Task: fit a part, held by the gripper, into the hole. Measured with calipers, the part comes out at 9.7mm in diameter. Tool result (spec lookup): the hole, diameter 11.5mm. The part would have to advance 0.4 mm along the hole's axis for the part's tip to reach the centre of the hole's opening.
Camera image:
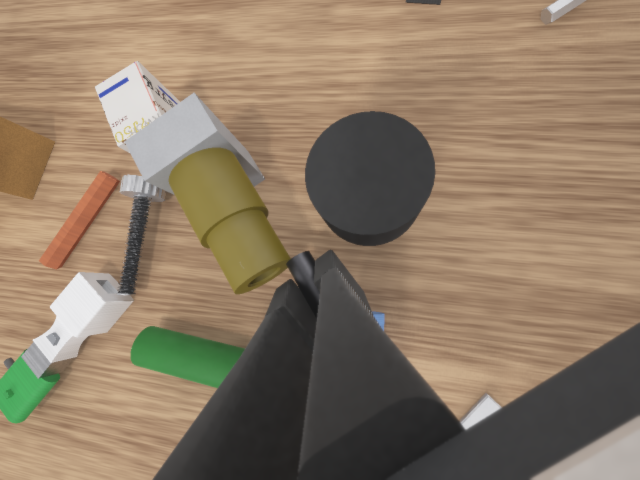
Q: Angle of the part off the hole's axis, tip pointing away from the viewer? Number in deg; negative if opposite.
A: +2.1
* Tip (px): x=297, y=258
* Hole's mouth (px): x=264, y=277
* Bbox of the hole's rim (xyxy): [249, 268, 278, 285]
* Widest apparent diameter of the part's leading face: 27 px
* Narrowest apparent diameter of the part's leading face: 6 px
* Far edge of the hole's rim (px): x=266, y=279
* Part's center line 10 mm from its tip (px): x=311, y=282
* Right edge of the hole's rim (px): x=278, y=268
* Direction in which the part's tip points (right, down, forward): [-0.51, -0.83, 0.25]
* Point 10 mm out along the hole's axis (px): x=278, y=301
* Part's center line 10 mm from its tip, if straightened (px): x=312, y=282
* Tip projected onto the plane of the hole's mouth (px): x=297, y=257
